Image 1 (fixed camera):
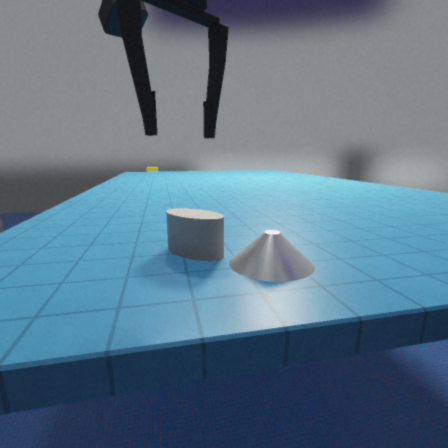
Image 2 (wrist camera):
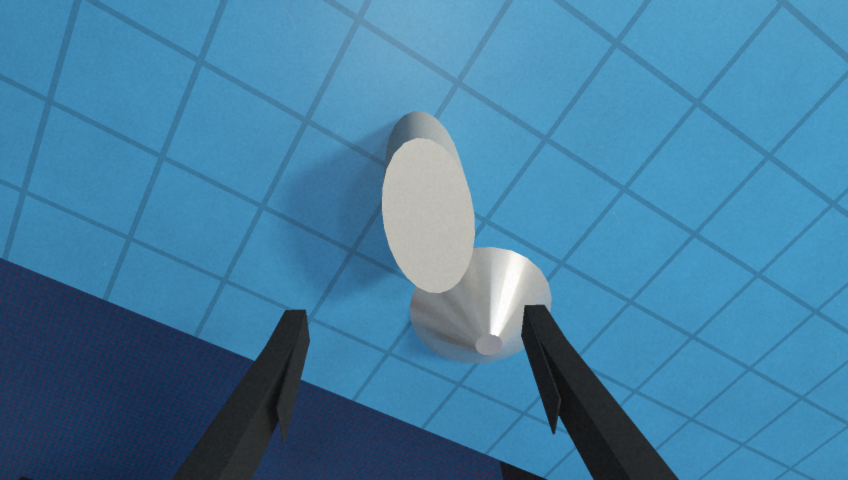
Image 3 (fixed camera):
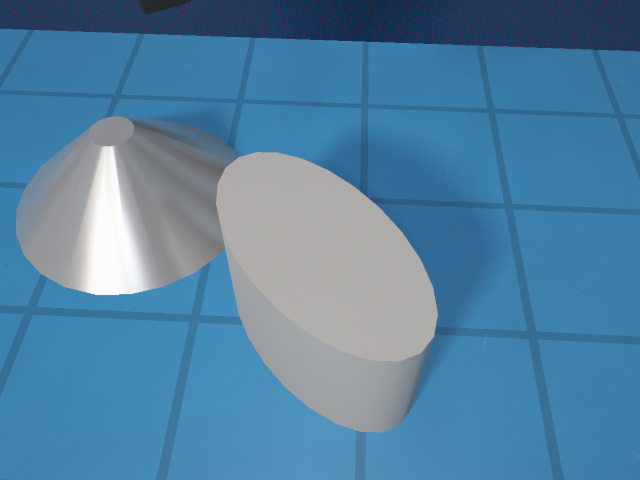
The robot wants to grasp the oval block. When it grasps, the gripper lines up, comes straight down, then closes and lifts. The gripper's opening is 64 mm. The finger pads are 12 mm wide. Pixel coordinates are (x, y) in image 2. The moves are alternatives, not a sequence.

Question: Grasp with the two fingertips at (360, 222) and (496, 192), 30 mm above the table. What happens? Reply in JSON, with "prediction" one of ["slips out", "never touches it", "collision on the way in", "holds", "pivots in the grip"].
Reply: {"prediction": "holds"}

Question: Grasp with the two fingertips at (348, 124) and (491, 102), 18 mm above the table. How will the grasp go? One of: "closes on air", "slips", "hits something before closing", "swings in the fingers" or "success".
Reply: slips

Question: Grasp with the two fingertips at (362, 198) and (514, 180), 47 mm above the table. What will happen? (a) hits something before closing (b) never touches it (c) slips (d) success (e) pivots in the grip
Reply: b

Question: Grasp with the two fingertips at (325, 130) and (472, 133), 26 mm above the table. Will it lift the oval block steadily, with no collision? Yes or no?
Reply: No

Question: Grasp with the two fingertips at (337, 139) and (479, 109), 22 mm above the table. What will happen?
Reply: A finger catches its edge, and pushes it aside.

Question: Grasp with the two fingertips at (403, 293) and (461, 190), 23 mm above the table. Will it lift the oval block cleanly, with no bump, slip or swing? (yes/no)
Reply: no
